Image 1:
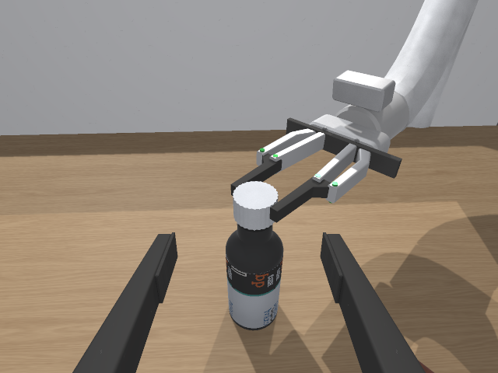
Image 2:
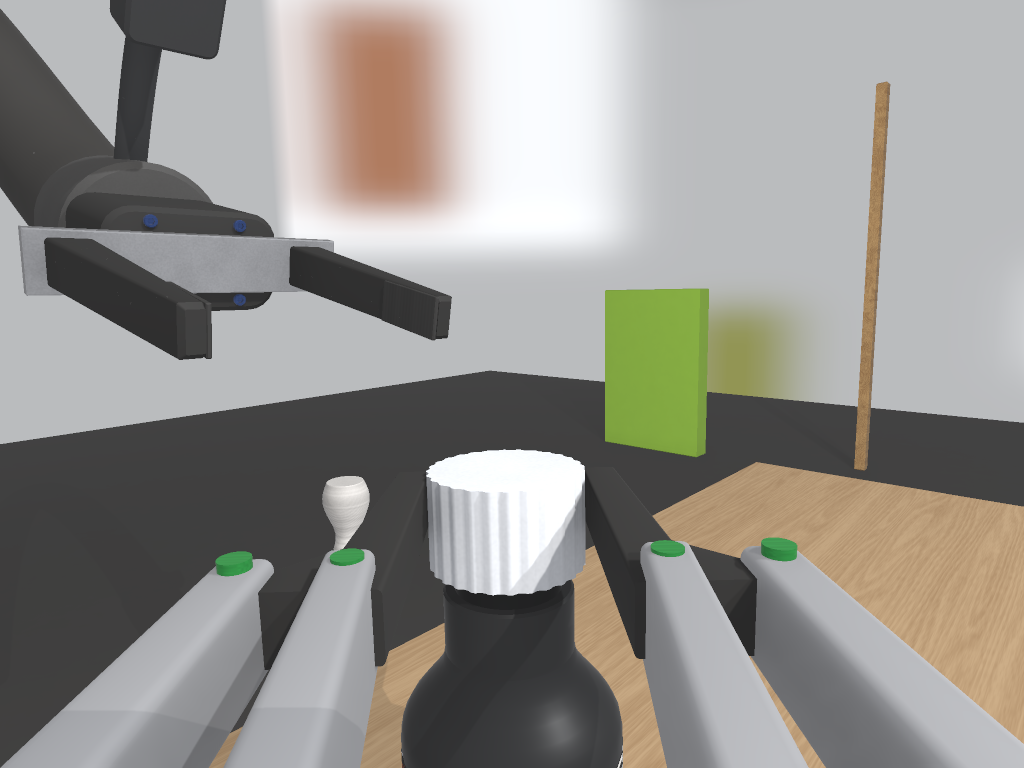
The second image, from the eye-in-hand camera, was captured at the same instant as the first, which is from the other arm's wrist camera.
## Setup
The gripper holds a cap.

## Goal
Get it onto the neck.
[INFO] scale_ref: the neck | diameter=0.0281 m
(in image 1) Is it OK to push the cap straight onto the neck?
Yes. It's lined up and straight, so push it straight on.
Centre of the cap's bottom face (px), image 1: (255, 214)
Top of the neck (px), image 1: (255, 219)
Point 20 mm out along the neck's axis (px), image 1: (255, 200)
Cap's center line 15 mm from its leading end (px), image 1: (255, 199)
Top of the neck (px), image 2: (508, 583)
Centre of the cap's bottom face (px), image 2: (507, 559)
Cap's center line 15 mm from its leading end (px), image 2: (506, 491)
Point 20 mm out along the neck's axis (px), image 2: (506, 493)
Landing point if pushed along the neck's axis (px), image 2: (508, 583)
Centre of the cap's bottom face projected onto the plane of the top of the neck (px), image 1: (255, 220)
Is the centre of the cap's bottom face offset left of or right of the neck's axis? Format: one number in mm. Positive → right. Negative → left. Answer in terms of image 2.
-0.1
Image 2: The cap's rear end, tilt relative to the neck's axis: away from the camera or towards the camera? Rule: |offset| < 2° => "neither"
neither
